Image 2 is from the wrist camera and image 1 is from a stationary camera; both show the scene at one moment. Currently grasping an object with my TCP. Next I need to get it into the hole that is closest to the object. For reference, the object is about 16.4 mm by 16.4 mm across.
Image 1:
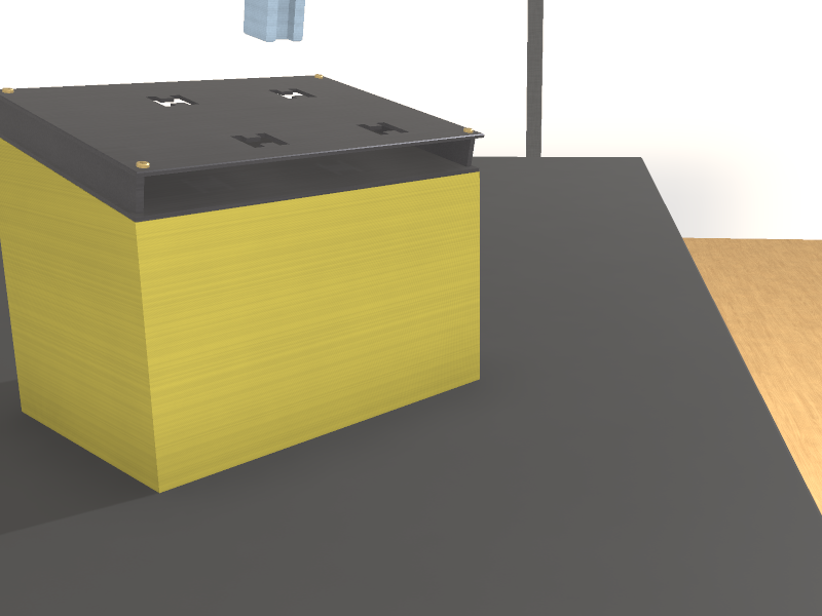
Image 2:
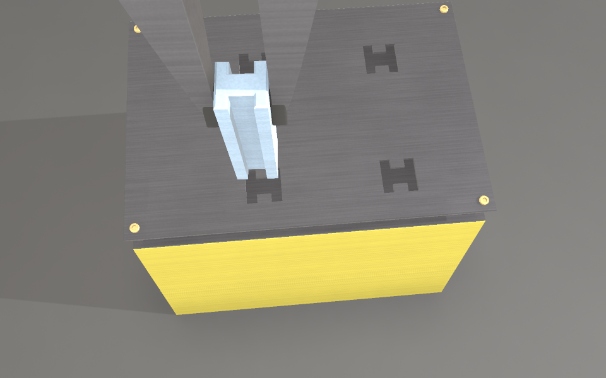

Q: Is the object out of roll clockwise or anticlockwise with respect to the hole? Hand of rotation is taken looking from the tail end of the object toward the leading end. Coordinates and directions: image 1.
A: Clockwise

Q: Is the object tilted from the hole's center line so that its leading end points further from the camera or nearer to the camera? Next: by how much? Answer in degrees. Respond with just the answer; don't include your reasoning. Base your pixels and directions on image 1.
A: Further, 1°

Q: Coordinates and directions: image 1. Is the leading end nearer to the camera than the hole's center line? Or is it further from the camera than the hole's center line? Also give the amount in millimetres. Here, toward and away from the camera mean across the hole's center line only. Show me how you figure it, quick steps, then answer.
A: Image 1: leading end at [272, 37], hole at [260, 140]
Image 2: leading end at [257, 160], hole at [263, 185]
Let g be the gap along the axis, d the offset away from image 1's camera, and s the offset to the right in image 1
s ≈ 2.2 mm
In image 1 it looks 39.4 mm out along the axis: 0.97 g + 0.26 d = 39.4
In image 2 it looks -0.5 mm across the axis (right is positive): 0.67 d + 0.74 s = -0.5
Solving: g = 41.5 mm, d = -3.2 mm
So: Nearer, 3.2 mm

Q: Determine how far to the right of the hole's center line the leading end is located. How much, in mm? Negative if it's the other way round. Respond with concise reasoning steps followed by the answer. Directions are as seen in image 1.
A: Leading end at [272, 37], hole at [260, 140]
Gap along the axis ≈ 41.7 mm
Pushed straight in, it lands at [265, 142]
Its miss has a component of 5.6 px to the right
Scale that way ≈ 2.51 px/mm
Offset = 5.6 / 2.51 = 2.2 mm
So: 2.2

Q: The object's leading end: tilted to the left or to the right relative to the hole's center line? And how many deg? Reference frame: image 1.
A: Right, 1°
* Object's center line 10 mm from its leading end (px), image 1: [274, 11]
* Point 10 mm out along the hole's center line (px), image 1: [261, 115]
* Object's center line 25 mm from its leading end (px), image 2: [252, 135]
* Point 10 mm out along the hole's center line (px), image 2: [262, 178]
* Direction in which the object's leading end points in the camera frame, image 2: [0.00, 0.33, 0.94]
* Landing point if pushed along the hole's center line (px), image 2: [263, 193]
